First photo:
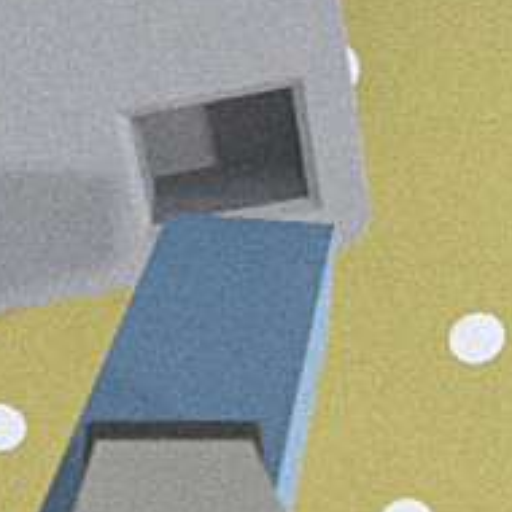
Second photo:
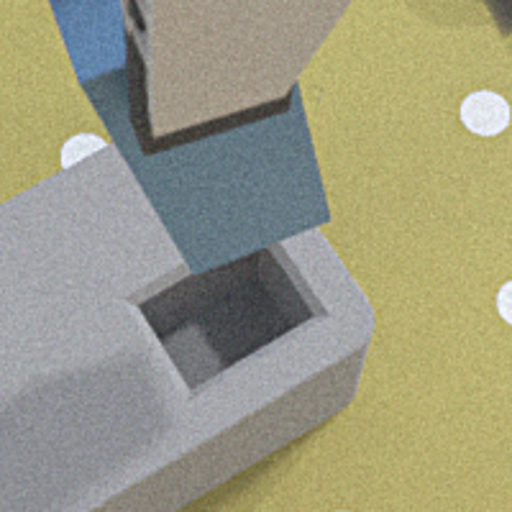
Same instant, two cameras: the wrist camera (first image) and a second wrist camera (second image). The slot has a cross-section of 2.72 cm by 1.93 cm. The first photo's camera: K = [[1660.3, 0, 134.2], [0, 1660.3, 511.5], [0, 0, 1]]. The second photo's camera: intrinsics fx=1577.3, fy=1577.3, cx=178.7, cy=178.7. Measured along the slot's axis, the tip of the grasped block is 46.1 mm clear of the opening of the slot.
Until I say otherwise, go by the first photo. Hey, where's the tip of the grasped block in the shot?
[248, 268]

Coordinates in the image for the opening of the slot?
[219, 161]

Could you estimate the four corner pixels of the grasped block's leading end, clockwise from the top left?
[168, 211], [334, 223], [328, 324], [167, 311]

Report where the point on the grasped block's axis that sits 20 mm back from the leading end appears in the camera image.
[229, 331]

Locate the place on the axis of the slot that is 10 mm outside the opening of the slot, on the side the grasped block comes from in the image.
[220, 182]

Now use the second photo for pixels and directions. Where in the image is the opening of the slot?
[225, 307]

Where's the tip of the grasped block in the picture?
[245, 205]

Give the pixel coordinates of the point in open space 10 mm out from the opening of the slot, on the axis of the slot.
[225, 289]

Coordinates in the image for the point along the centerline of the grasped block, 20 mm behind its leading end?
[229, 165]

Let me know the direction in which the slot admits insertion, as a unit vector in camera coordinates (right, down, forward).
[0.03, 0.39, 0.92]

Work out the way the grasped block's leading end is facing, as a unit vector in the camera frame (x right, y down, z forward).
[0.16, 0.31, 0.94]

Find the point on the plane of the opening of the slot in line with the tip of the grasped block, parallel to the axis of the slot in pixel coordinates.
[244, 298]

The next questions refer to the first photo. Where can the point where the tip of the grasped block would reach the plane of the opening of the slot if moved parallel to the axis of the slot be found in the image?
[243, 159]

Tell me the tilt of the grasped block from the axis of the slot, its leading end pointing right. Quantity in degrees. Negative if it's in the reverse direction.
8

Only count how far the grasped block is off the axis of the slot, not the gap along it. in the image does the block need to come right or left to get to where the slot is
left

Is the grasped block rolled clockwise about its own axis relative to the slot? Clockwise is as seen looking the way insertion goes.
yes

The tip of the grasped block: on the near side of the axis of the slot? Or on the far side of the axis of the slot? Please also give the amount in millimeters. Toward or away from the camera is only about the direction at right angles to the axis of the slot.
0.2 mm to the near side

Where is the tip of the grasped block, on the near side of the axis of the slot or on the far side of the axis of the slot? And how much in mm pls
0.2 mm to the near side
